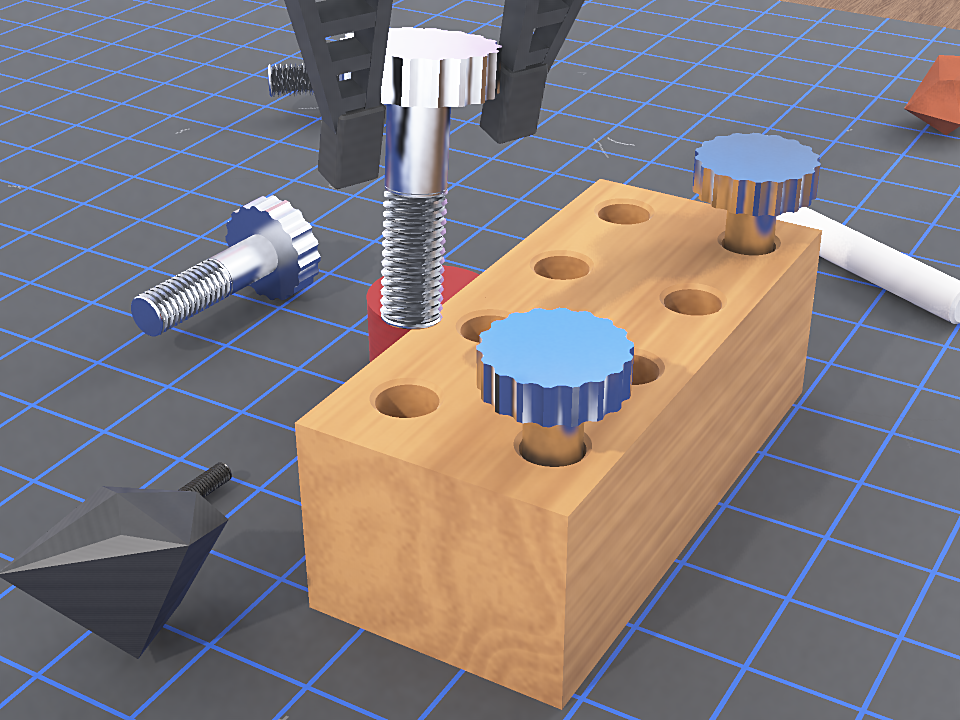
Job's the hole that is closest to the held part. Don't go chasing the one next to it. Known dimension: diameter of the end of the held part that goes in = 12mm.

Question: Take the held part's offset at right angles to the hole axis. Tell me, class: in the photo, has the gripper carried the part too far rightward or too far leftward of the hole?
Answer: It has carried it too far rightward.
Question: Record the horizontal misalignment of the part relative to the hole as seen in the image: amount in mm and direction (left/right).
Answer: 1.3 mm right
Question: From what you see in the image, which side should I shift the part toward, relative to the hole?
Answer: The left
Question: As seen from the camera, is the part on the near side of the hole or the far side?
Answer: near
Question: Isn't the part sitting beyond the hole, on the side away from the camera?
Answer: No
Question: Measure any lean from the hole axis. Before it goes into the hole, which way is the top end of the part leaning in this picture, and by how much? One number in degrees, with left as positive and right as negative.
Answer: -3.6°
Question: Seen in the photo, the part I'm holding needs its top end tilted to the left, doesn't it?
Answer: Yes
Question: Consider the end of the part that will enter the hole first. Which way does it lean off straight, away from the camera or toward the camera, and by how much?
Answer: Toward the camera, 8.2°
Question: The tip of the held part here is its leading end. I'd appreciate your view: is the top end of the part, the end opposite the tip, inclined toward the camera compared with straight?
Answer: No
